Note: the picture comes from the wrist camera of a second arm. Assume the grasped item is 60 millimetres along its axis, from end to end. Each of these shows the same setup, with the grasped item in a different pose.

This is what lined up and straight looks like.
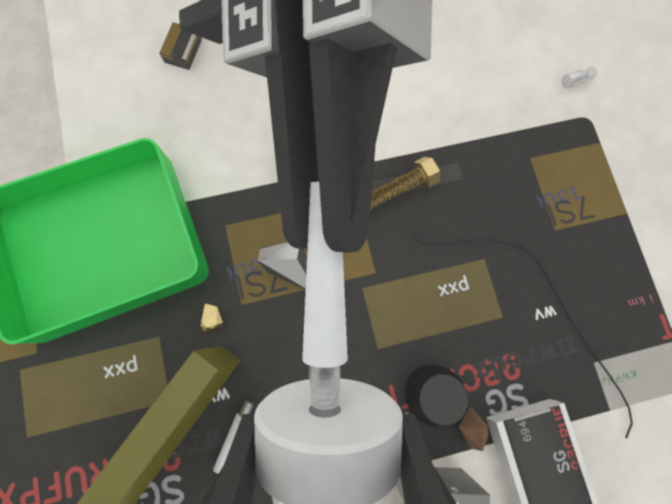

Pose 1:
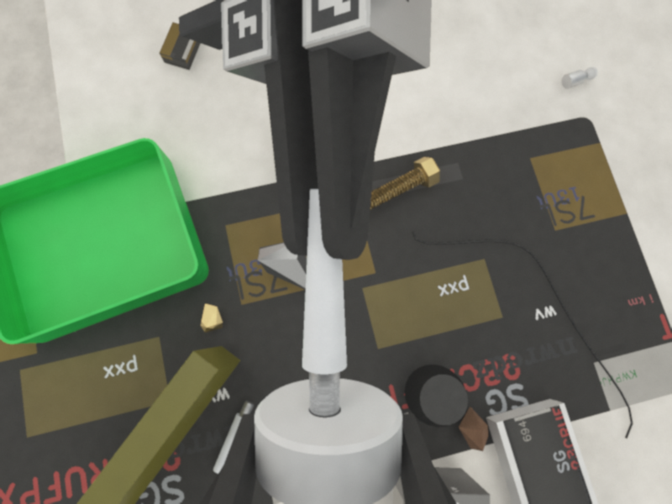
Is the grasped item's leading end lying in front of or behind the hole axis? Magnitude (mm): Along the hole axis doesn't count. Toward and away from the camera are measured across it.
behind, 0.1 mm

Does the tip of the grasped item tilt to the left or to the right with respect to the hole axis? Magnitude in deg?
0 degrees
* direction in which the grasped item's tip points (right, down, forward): [0.00, 0.99, 0.11]
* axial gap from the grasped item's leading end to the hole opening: 0.2 mm

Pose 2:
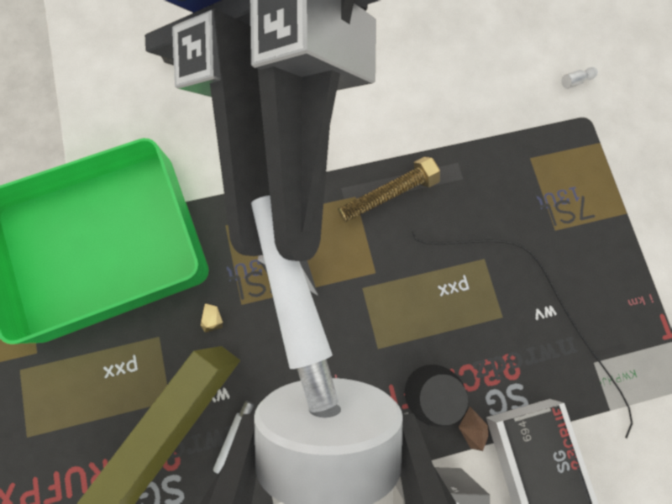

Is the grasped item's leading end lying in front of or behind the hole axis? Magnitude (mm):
in front, 1.4 mm

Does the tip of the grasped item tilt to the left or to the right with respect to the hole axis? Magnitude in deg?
right, 17 degrees
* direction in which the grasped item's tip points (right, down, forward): [0.29, 0.95, -0.11]
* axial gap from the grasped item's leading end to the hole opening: 1.6 mm

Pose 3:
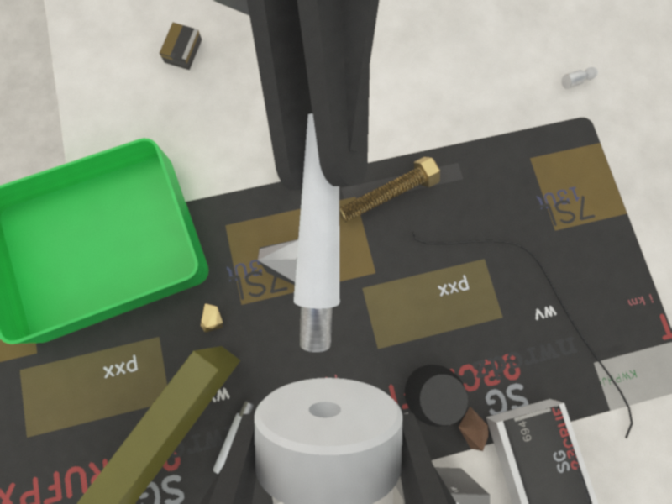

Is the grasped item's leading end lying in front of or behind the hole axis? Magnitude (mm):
0.0 mm

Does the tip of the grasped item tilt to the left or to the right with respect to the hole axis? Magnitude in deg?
left, 2 degrees
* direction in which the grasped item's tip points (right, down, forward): [-0.04, 0.98, 0.18]
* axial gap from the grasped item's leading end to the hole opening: 18.3 mm

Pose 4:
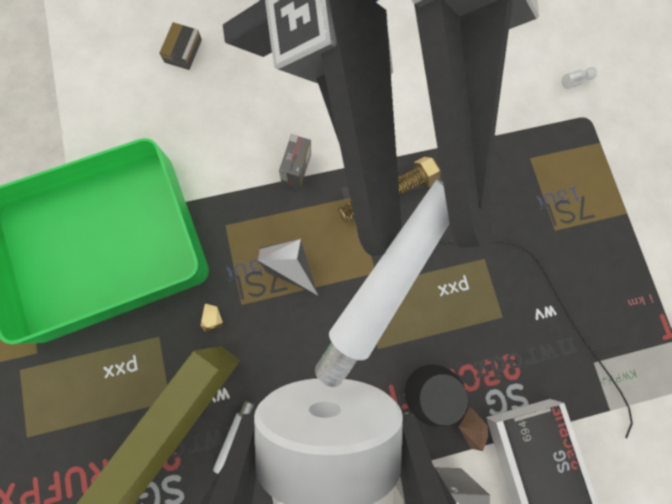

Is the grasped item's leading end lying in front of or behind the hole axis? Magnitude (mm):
behind, 1.2 mm

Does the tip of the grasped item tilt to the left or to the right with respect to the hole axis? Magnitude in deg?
left, 27 degrees
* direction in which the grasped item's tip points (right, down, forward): [-0.46, 0.81, 0.37]
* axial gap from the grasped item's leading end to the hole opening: 9.2 mm

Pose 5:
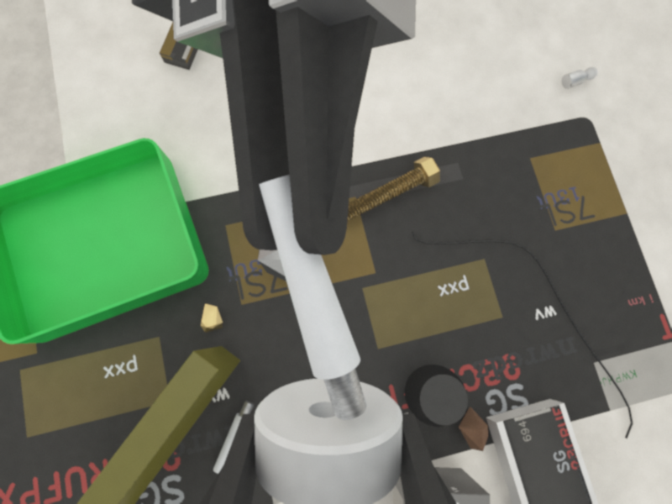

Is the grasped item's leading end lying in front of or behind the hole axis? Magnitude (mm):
in front, 9.6 mm

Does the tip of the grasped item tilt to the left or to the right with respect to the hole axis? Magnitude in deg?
right, 17 degrees
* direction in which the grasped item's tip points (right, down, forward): [0.30, 0.94, 0.17]
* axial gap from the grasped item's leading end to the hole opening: 4.9 mm
